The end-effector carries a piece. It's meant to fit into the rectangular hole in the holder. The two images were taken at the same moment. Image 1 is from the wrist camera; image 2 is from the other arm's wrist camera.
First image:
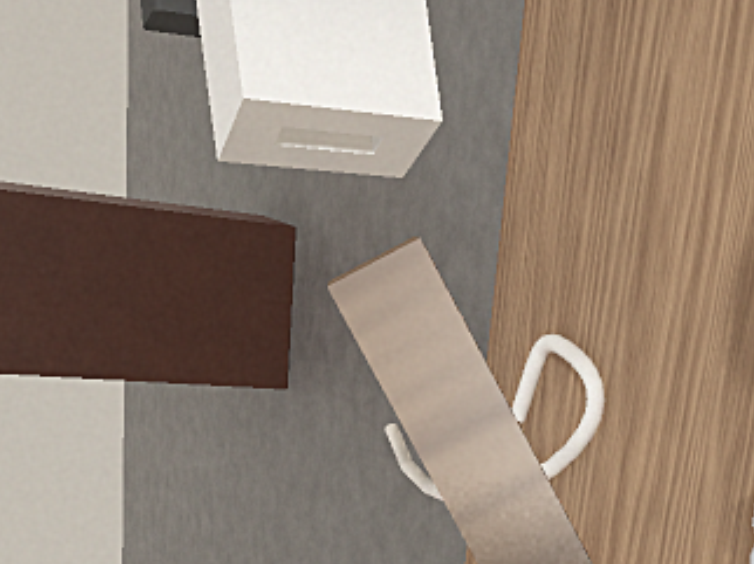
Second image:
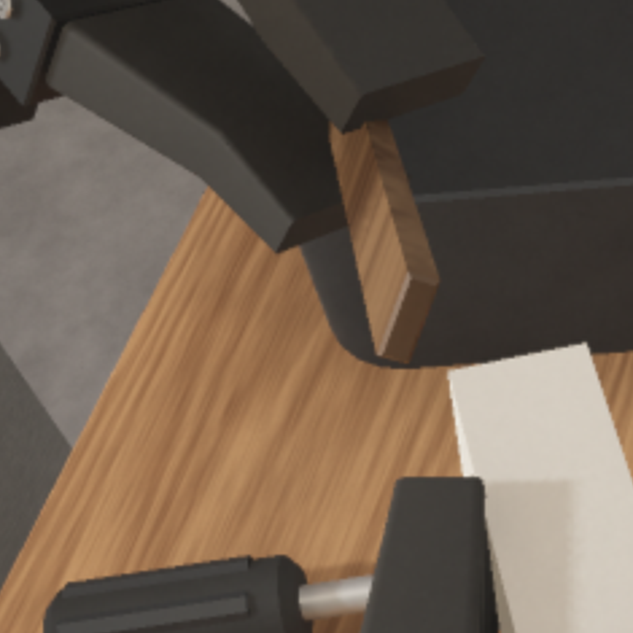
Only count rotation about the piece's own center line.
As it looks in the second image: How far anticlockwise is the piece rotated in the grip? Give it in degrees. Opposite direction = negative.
+3.7

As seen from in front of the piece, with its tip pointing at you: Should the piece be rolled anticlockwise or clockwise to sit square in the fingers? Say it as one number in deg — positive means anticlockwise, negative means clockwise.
-3.7

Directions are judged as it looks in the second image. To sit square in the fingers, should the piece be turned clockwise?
yes

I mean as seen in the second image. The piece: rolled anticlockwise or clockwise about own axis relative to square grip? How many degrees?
anticlockwise, 3.7°
